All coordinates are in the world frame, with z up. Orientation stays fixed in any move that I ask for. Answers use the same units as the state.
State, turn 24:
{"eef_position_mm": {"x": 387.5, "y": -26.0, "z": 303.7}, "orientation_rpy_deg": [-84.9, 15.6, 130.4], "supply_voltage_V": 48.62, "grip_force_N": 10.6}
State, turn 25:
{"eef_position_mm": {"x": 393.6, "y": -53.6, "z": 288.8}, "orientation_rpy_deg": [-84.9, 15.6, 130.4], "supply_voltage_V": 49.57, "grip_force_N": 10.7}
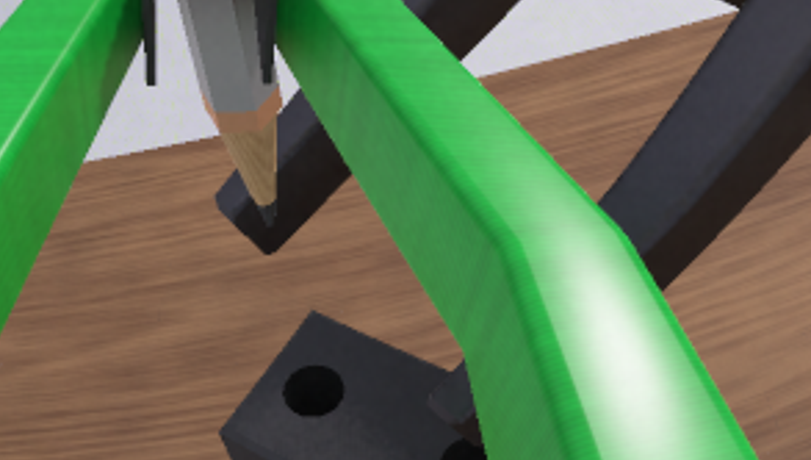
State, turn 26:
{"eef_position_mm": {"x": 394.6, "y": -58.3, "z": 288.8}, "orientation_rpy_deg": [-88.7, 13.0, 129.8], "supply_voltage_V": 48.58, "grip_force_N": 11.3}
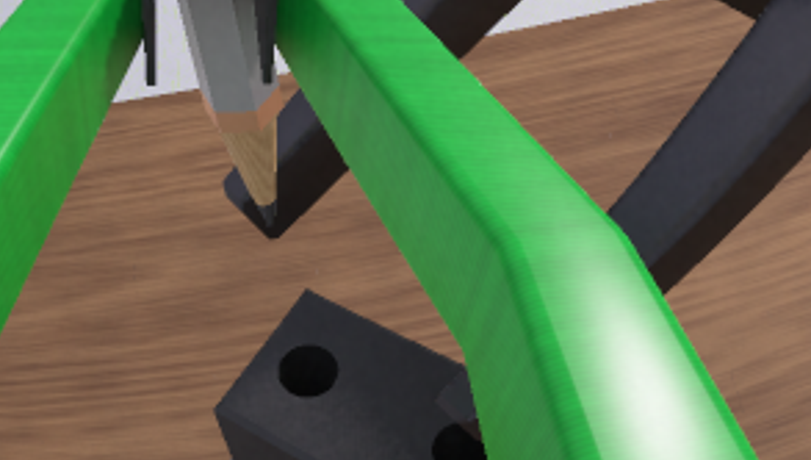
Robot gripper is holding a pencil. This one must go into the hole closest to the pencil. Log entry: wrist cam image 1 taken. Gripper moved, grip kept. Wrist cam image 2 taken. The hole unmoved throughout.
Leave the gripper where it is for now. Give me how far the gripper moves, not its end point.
{"x": 0.0, "y": 0.0, "z": 0.0}

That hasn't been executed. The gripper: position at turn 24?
{"x": 387.5, "y": -26.0, "z": 303.7}
